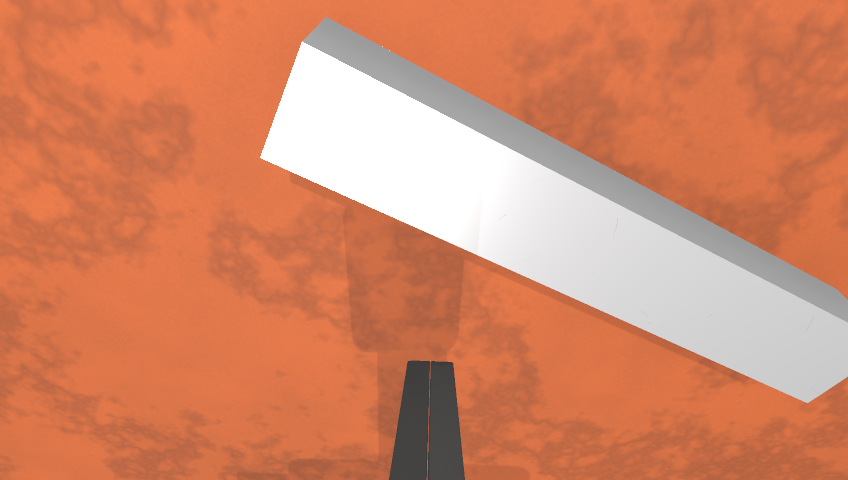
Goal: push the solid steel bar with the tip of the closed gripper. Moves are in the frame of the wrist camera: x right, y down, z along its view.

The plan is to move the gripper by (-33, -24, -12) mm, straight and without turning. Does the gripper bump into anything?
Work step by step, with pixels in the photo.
Path of the gripper's tip: (430, 373) to (304, 290)
Height above the table: 16 mm to 13 mm
Nothing is in the way.
Answer: No.
